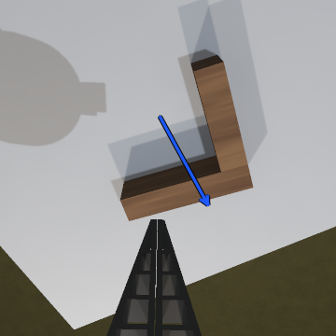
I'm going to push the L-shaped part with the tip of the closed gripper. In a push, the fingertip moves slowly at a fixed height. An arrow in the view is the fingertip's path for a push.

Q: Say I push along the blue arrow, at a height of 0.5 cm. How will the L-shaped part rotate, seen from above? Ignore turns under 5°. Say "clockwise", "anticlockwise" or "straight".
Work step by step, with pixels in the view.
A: The push goes from [160, 117] to [207, 204].
In the view, it goes mostly down.
The center of mass is at [199, 155]. Projected to the push's height, it's at [197, 150].
The push's line passes left of the center of mass.
Pushing down, left of the center of mass, turns it counterclockwise.
Answer: anticlockwise
